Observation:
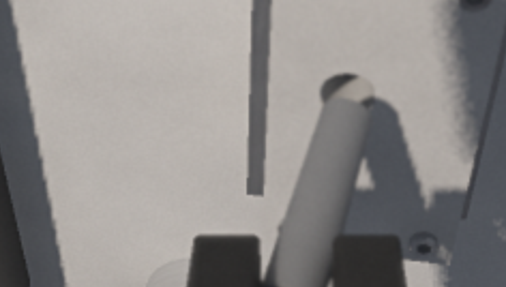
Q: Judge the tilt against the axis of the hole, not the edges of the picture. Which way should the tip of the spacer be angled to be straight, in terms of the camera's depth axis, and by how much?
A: Away from the camera, 7°

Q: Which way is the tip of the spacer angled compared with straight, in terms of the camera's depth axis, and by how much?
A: Toward the camera, 7°

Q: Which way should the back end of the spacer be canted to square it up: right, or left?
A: It should be canted right.

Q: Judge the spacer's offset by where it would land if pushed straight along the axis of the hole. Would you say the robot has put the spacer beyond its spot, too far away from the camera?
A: No

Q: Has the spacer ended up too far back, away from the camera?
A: No

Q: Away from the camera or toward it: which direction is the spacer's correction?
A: Away from the camera.
